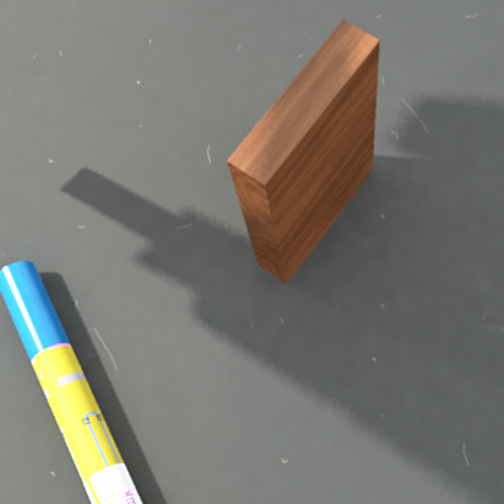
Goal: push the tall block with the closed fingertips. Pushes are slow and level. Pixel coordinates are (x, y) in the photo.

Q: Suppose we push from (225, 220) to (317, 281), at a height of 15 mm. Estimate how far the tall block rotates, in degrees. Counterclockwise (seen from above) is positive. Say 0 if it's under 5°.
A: 42
